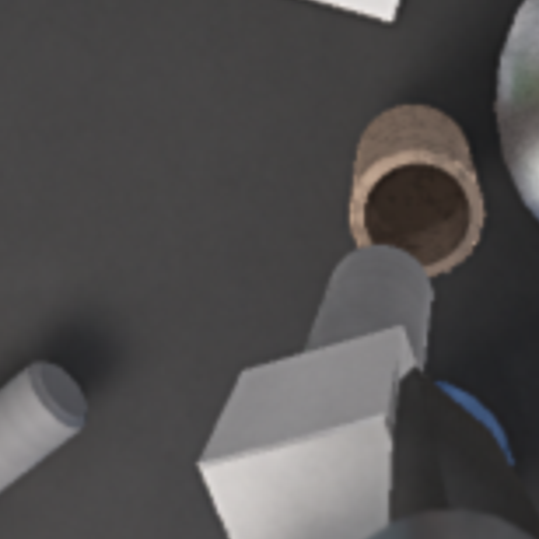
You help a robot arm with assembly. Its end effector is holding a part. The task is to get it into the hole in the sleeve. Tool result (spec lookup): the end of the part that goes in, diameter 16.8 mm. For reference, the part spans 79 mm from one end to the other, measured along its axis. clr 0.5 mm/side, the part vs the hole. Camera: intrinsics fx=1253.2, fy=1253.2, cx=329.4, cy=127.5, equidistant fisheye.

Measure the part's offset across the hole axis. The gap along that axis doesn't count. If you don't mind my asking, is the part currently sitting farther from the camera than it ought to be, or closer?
farther

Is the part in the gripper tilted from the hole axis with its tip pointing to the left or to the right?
Right

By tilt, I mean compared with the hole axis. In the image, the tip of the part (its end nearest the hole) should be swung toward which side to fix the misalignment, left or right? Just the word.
left
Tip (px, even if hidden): [380, 291]
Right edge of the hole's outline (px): [470, 214]
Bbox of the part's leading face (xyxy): [340, 252, 421, 329]
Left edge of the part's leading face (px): [340, 290]
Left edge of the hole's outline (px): [363, 216]
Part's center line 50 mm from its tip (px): [350, 416]
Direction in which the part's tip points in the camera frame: [0.11, -0.19, 0.97]
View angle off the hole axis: 15 deg
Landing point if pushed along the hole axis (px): [381, 281]
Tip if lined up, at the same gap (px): [417, 223]
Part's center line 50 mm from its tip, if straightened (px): [376, 417]
